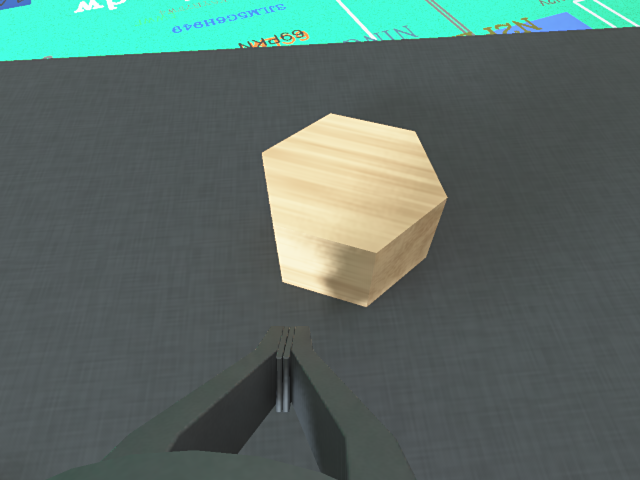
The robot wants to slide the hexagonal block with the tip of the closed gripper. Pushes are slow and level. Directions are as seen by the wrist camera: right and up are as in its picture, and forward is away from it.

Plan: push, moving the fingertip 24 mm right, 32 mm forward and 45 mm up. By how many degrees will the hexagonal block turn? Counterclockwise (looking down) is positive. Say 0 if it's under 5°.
18
